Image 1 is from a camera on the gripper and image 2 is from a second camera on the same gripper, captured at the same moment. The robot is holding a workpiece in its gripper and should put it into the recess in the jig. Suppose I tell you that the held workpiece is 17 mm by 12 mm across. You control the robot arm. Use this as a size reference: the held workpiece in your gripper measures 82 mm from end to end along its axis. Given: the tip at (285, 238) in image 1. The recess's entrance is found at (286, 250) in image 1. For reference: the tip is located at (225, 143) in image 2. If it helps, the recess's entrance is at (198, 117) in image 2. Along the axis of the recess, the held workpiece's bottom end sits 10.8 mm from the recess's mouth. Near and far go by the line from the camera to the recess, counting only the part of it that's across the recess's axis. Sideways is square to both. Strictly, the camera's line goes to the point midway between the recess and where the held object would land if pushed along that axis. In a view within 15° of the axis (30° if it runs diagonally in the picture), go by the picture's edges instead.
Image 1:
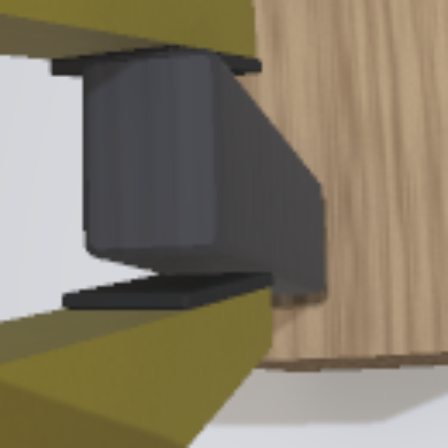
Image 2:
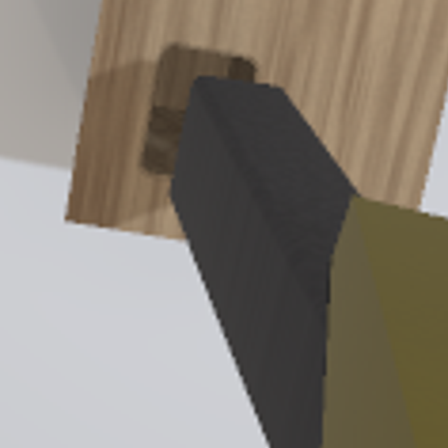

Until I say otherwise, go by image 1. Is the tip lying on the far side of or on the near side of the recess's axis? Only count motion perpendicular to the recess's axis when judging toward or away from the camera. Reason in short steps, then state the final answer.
Image 1: tip at (285, 238), recess at (286, 250)
Image 2: tip at (225, 143), recess at (198, 117)
Let g be the gap along the axis, d the offset away from image 1's camera, and s the offset downward in image 1
s ≈ -1.6 mm
In image 1 it looks 0.9 mm out along the axis: 0.31 g + 0.95 d + 0.01 s = 0.9
In image 2 it looks 3.6 mm out along the axis: 0.27 g - 0.69 d + 0.68 s = 3.6
Solving: g = 10.8 mm, d = -2.6 mm
Answer: Near side
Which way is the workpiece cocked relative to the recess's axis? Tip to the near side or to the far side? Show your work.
Tip at (285, 238)
50 mm back along its center line: (223, 198)
If it were straight, that would be at (156, 176)
The difference has a component of 68.0 px to the near side
At about 8.34 px/mm, that's 68.0 / 8.34 = 8.2 mm
Its tail end leans asin(8.2 / 50) = 9° that way, so its tip points to the far side
Answer: Far side
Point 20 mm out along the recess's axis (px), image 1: (246, 232)
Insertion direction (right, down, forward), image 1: [0.43, 0.22, 0.88]
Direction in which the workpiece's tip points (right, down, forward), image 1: [0.29, 0.17, 0.94]
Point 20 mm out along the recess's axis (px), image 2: (204, 163)
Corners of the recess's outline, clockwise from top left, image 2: (163, 44), (258, 61), (232, 188), (139, 172)
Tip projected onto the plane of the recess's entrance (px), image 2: (221, 119)
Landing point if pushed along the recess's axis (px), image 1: (304, 247)
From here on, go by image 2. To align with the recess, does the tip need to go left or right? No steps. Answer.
Left
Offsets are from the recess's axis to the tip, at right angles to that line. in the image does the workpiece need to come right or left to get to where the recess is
left
